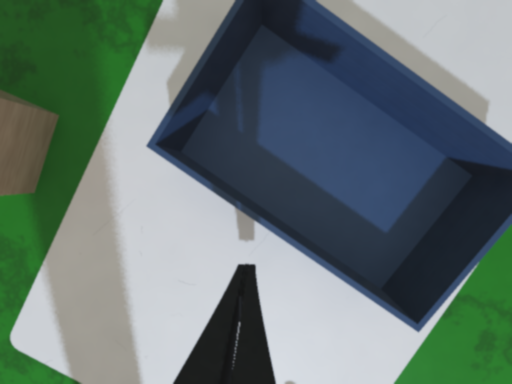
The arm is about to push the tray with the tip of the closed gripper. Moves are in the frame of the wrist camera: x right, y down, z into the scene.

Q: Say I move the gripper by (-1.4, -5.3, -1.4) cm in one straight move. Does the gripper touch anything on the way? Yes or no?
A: Yes

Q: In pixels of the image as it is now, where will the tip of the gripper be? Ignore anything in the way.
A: (224, 201)

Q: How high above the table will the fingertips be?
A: 3.0 cm

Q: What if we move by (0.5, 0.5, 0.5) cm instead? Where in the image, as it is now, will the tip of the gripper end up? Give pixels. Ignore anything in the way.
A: (254, 277)

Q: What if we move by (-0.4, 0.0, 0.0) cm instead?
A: (241, 273)

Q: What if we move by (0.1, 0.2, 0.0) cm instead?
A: (247, 276)
